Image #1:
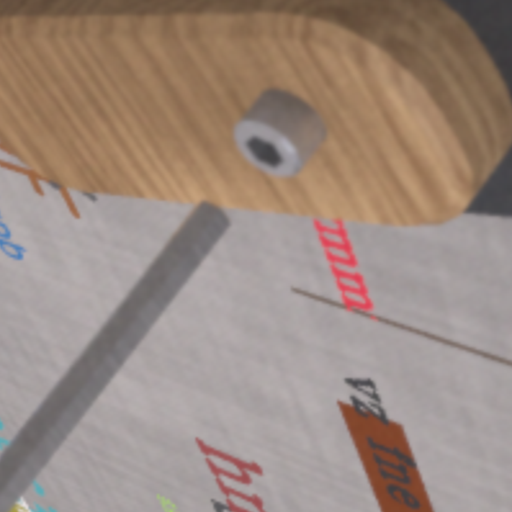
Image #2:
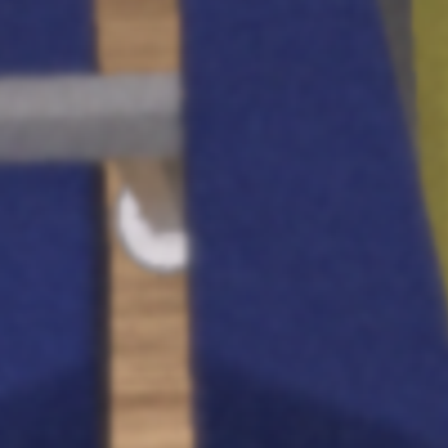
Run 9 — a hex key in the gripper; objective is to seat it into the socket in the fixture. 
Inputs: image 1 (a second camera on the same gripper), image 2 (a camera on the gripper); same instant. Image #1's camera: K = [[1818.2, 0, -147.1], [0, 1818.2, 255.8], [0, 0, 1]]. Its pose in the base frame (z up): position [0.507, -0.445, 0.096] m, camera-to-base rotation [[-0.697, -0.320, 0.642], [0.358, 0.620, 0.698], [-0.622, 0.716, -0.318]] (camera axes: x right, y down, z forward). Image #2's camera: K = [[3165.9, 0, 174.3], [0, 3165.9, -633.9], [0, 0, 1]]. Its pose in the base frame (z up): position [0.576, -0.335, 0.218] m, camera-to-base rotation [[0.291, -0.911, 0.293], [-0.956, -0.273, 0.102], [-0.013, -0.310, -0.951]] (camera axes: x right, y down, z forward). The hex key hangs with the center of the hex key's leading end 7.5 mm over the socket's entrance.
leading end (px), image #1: (214, 213)
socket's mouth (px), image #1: (264, 152)
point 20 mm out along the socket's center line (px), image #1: (130, 321)
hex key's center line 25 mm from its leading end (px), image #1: (41, 436)
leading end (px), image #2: (167, 206)
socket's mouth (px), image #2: (168, 215)
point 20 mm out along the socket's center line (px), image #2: (162, 195)
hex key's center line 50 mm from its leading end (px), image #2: (145, 146)
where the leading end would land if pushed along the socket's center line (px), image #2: (169, 213)
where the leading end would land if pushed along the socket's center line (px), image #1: (263, 151)
